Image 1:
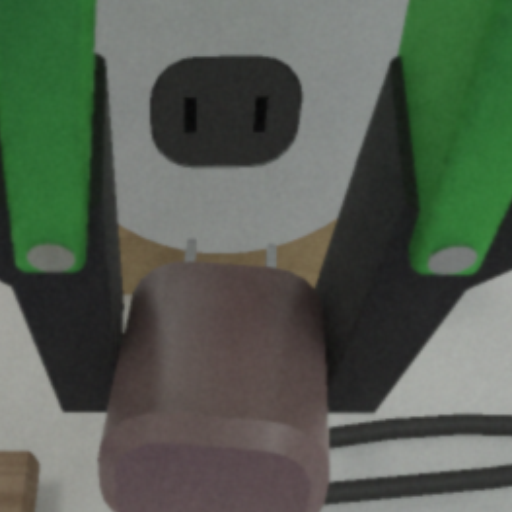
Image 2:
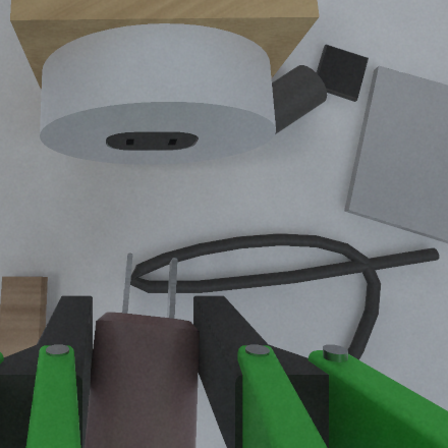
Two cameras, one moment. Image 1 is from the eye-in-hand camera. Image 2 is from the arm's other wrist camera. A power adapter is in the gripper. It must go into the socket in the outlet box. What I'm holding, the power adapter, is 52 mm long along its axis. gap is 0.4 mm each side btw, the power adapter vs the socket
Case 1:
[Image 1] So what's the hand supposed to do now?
Swing the power adapter's rear end 5° right and 9° away from the camera, pivoting on its leading end. Move the power adapter 0.8 mm right and 3.6 mm toward the camera. Then push it straight in.
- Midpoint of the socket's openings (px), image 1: (225, 115)
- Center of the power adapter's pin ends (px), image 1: (230, 256)
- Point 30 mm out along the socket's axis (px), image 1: (233, 224)
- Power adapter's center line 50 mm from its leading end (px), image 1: (211, 483)
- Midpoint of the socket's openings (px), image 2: (151, 142)
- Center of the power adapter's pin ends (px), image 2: (151, 257)
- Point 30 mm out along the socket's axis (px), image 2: (153, 244)
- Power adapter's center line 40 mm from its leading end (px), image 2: (140, 413)
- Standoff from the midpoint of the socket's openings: 33.5 mm
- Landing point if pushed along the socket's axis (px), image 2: (149, 145)
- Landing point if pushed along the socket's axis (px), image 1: (222, 133)
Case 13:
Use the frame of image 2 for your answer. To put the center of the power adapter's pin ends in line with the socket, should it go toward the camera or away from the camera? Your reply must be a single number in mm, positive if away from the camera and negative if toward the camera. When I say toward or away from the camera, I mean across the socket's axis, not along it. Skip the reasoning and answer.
-3.7
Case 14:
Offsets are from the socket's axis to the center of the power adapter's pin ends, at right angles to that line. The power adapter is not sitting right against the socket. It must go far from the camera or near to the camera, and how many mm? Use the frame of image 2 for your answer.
Near to the camera, by 3.7 mm.
